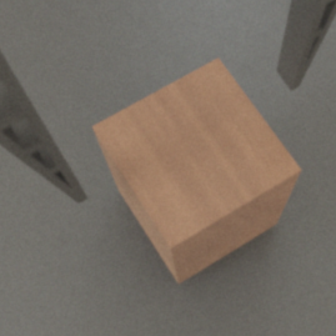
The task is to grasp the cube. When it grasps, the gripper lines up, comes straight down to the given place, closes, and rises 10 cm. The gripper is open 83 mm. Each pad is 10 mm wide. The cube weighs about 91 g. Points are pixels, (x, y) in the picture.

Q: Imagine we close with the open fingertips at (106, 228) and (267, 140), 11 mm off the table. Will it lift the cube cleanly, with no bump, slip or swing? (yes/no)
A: yes
